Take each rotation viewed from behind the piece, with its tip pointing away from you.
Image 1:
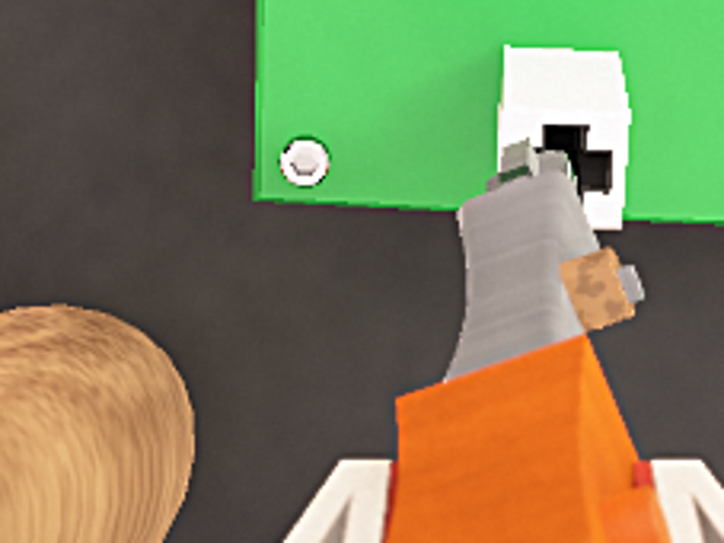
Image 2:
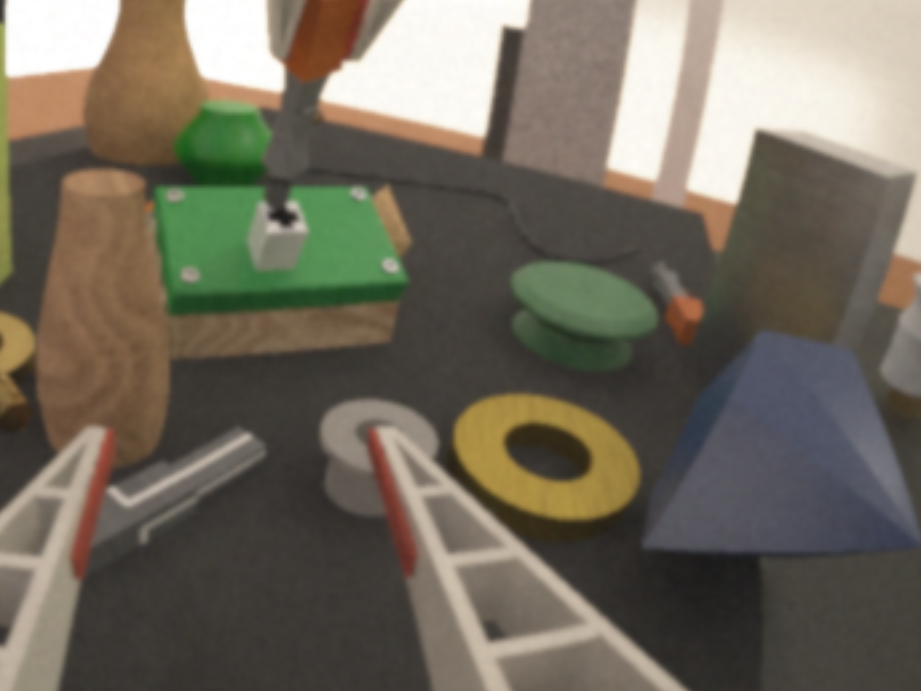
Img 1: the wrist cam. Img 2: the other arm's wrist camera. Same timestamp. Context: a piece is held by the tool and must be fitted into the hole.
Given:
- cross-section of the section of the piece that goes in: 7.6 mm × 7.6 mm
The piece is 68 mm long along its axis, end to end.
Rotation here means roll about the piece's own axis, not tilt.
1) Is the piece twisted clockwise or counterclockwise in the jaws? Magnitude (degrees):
Counterclockwise, 21.8°
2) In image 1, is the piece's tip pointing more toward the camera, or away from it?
Away
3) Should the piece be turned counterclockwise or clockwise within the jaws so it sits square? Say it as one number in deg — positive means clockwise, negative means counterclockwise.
21.8
